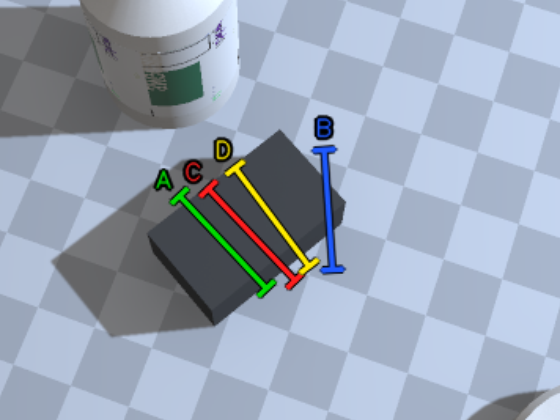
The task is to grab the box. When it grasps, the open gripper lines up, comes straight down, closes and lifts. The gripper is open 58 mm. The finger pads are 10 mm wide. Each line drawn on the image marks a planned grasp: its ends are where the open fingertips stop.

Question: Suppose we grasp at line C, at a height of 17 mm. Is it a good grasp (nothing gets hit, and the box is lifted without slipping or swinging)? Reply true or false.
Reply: true
